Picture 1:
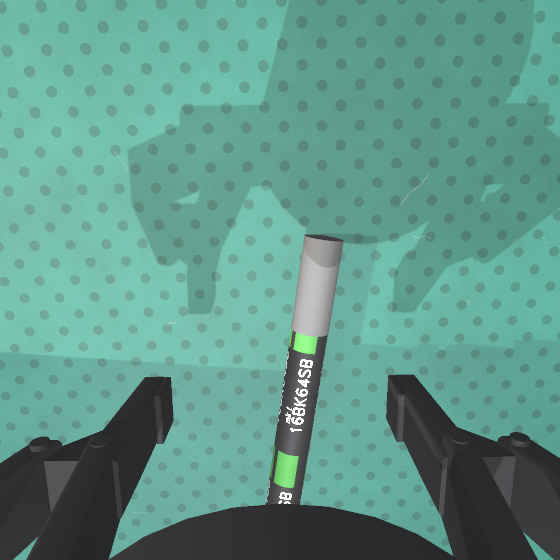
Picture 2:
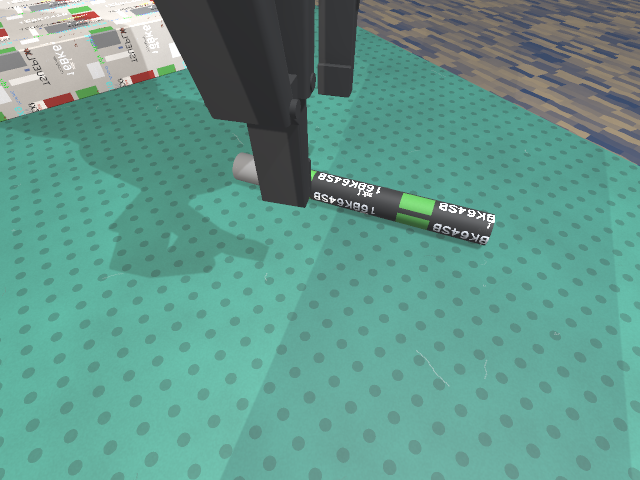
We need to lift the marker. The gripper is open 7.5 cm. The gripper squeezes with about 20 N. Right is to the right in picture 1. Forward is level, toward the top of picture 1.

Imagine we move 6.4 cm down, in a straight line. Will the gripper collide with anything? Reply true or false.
true

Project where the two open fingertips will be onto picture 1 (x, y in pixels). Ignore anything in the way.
(202, 336) and (356, 335)

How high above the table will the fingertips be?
-1.6 cm
